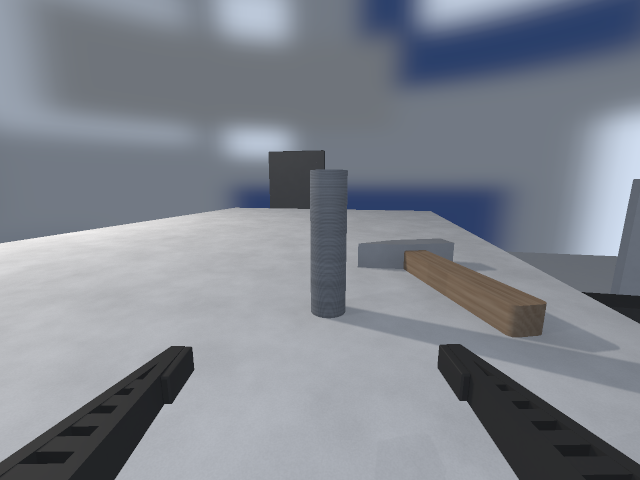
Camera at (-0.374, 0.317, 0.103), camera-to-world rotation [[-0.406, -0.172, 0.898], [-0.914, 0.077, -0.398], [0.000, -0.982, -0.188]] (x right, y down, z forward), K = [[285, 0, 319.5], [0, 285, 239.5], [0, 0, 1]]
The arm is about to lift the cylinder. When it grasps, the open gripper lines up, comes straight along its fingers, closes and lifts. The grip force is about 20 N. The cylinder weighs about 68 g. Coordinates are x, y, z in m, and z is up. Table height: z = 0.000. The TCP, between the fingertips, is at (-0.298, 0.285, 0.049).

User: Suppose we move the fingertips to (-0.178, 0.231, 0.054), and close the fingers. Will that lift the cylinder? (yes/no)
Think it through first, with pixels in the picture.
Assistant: Open fingertips: (268, 250) and (369, 250)
Their height above the table: 0.054 m
Way in: clear.
The fingers overlap it by 0.004 m from their tips.
They only catch its edge, so the first finger pushes it aside.
Answer: no
